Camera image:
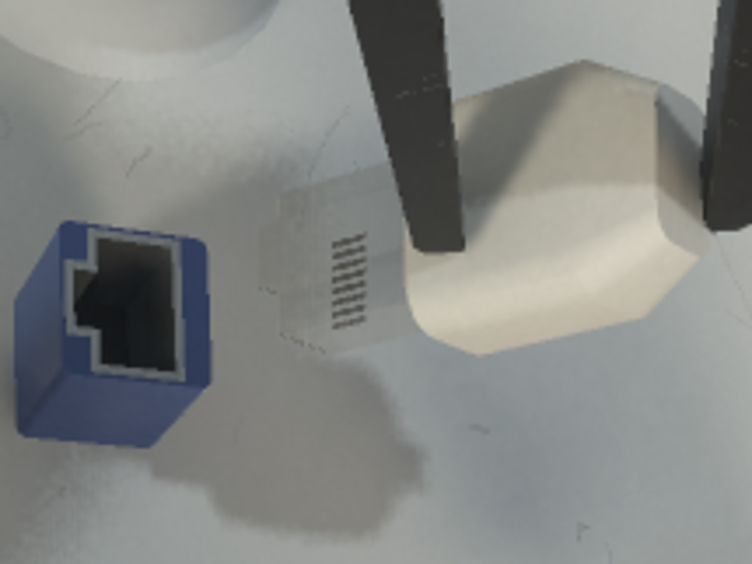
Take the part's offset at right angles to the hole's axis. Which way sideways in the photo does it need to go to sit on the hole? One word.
left
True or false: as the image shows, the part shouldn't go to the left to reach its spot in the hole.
False
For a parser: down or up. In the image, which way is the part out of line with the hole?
down
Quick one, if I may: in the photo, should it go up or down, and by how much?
Up, 5.4 mm
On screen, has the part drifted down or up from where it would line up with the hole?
Down
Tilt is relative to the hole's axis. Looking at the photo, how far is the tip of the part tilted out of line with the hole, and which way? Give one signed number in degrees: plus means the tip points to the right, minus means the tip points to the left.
-28.2°
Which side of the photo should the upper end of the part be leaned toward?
The left.
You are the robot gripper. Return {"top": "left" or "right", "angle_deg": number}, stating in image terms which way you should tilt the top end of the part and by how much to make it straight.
{"top": "left", "angle_deg": 28.2}
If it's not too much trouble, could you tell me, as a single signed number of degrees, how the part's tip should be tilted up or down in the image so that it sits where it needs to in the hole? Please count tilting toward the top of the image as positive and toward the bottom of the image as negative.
-2.3°
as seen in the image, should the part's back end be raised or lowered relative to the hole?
it should be raised.
